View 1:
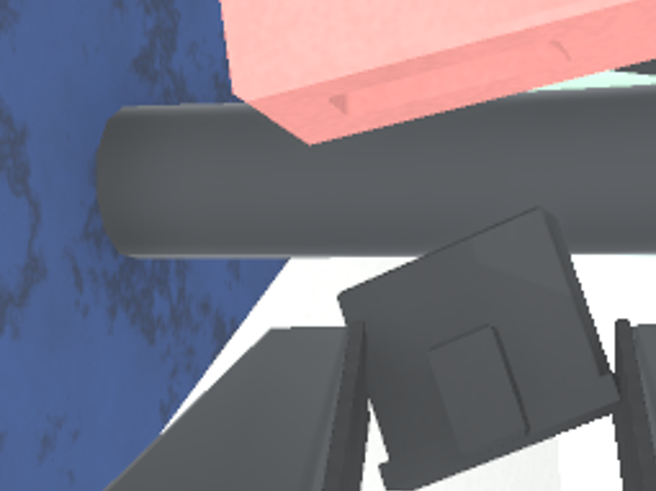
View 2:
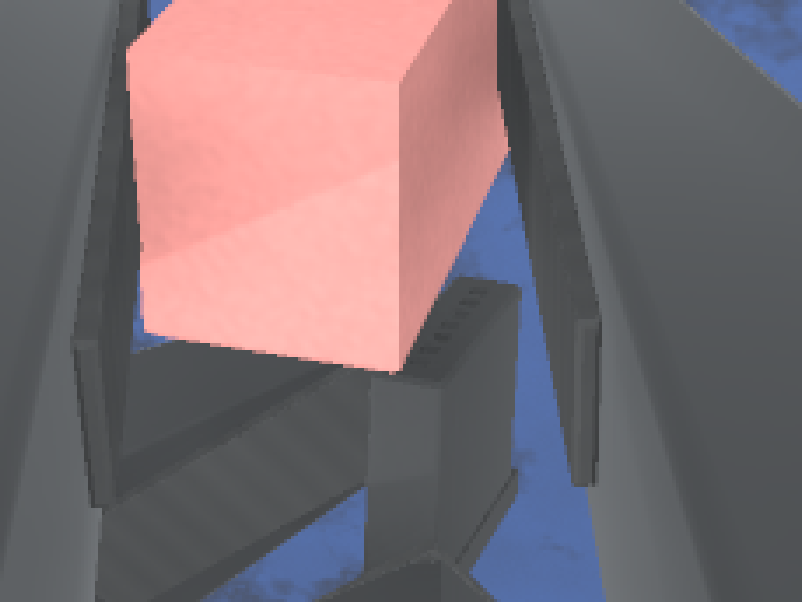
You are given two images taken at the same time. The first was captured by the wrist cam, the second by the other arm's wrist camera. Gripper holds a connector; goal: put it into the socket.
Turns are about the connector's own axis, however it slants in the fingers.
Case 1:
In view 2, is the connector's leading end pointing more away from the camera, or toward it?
toward

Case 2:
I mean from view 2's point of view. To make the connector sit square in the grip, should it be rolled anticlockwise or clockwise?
anticlockwise

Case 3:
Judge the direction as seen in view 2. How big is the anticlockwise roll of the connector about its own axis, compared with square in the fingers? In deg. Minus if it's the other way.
-20

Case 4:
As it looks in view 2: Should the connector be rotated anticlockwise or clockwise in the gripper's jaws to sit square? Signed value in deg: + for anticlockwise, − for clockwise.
20

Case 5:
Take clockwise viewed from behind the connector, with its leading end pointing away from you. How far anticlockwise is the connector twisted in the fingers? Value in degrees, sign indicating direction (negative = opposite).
20
